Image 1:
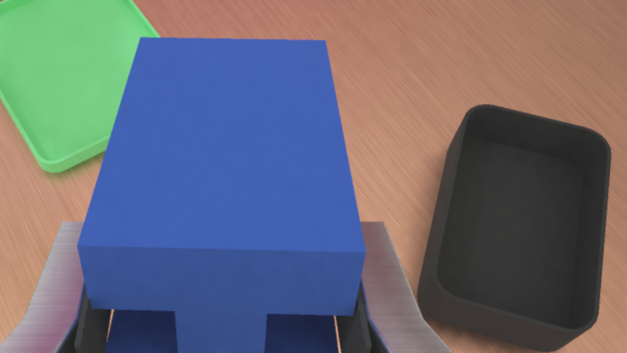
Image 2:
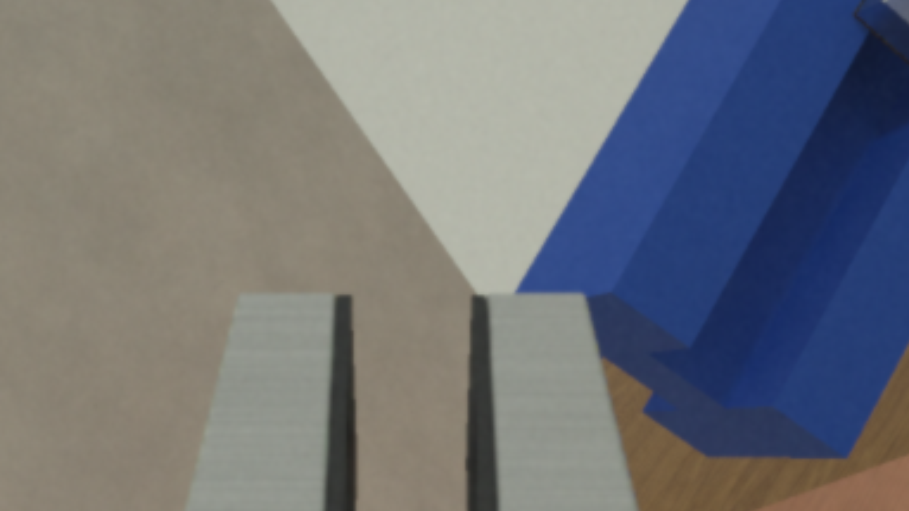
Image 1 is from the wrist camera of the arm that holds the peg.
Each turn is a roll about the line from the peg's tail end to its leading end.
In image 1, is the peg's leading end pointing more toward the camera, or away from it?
away

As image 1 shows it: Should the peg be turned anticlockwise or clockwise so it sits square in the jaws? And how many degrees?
anticlockwise, 0.1°
